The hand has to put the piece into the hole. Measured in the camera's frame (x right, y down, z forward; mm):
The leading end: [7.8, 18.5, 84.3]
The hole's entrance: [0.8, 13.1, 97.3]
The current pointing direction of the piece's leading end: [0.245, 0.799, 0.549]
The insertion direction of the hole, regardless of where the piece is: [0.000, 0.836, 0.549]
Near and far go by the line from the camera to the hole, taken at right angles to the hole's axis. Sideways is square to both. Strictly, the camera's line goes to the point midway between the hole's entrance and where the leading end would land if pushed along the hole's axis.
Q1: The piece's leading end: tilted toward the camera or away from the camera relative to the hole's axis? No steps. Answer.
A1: away
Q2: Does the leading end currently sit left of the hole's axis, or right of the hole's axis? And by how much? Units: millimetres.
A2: right, 7.9 mm
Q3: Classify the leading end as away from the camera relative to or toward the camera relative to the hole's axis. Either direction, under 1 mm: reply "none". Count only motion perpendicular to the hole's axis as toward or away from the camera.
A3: toward
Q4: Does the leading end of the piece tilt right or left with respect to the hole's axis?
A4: right
